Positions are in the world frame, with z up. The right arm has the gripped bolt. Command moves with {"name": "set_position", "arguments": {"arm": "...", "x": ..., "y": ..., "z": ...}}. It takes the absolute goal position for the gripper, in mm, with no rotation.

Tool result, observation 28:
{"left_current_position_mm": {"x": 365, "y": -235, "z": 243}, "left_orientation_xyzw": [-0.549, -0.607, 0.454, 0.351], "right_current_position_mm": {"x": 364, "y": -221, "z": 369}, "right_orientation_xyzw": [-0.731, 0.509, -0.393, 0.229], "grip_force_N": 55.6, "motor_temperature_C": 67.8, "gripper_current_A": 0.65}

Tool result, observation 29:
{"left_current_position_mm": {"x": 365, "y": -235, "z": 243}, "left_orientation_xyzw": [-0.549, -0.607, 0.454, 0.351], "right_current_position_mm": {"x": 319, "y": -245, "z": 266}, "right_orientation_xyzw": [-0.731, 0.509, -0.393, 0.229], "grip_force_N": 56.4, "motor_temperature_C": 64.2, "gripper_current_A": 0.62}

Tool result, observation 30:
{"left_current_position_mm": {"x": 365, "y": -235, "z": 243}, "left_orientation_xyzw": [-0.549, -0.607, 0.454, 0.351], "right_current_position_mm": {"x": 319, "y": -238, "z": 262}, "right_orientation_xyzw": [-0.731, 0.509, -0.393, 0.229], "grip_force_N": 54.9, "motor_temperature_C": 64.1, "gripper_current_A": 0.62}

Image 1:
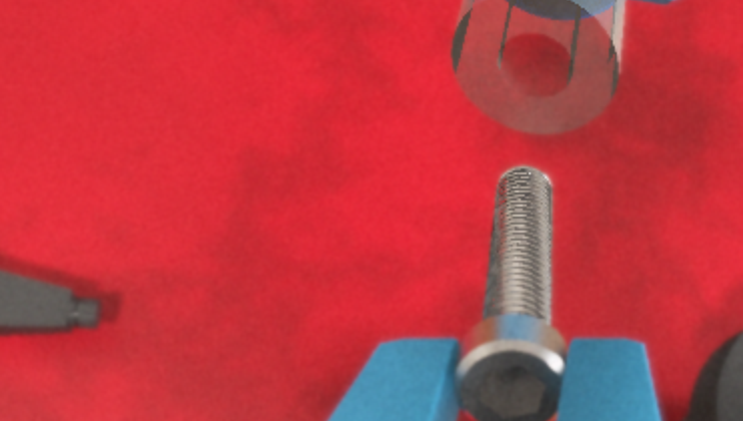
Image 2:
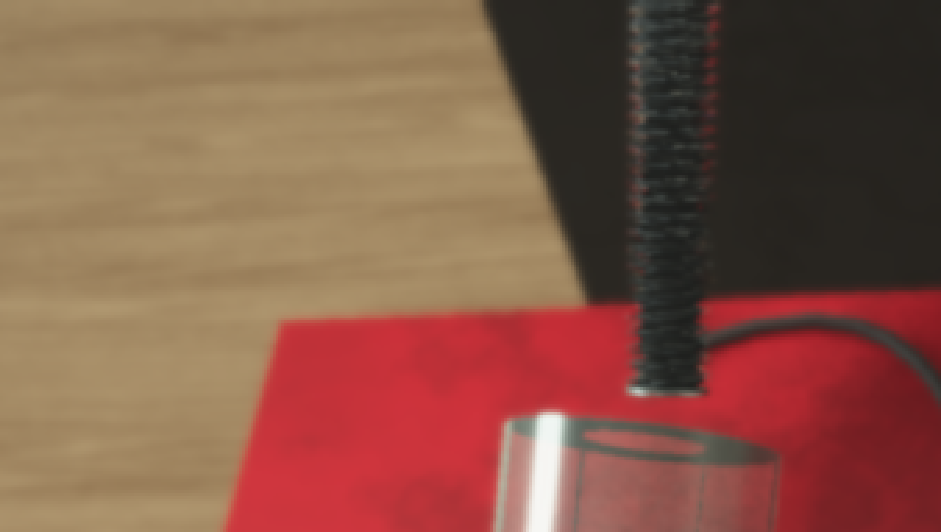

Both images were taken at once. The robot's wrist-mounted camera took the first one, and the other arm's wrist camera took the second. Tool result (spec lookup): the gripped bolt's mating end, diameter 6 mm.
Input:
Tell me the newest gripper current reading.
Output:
0.62 A

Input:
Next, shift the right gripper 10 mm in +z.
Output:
{"name": "set_position", "arguments": {"arm": "right", "x": 319, "y": -238, "z": 272}}

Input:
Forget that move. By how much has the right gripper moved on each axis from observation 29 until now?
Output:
{"x": 0, "y": 7, "z": -4}
